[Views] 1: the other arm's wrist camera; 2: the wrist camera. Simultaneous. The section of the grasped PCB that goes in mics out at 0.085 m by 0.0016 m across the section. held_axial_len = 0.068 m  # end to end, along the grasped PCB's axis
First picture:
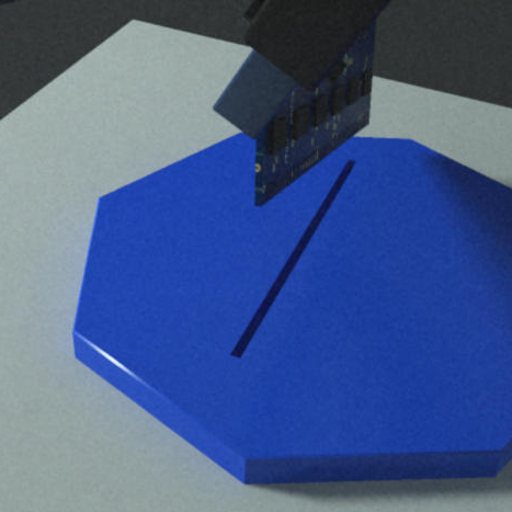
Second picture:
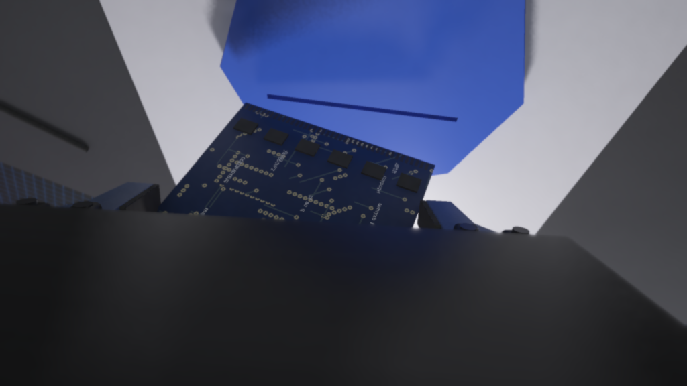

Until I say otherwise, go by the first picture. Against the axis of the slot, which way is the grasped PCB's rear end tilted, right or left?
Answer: left

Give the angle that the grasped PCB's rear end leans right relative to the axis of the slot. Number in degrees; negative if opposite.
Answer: -2

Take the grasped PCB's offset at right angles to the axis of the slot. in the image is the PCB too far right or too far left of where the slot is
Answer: too far right

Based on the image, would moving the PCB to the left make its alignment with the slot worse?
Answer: No

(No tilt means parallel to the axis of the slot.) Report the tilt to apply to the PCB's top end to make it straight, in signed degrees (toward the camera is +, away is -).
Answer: +17°

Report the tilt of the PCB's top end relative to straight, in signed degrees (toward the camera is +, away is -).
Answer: -17°

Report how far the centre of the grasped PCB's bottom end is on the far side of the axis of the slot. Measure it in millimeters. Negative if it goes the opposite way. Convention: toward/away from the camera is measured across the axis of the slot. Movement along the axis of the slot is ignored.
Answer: 8.6
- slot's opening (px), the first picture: x=302, y=243
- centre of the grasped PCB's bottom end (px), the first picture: x=321, y=158
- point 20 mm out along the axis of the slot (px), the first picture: x=308, y=174
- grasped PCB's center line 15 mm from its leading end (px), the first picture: x=324, y=95
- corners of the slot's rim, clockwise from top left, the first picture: x=347, y=161, x=355, y=163, x=242, y=353, x=232, y=351
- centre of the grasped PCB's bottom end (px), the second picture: x=335, y=132
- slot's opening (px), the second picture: x=361, y=107
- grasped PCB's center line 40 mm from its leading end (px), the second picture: x=291, y=207
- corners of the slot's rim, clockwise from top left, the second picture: x=269, y=94, x=454, y=117, x=453, y=121, x=270, y=98
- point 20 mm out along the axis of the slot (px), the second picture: x=357, y=136
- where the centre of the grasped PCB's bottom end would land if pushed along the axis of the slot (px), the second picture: x=341, y=104
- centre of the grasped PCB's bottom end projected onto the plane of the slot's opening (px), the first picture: x=315, y=224

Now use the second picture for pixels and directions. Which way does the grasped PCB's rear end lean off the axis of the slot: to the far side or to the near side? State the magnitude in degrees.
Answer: far side, 8°
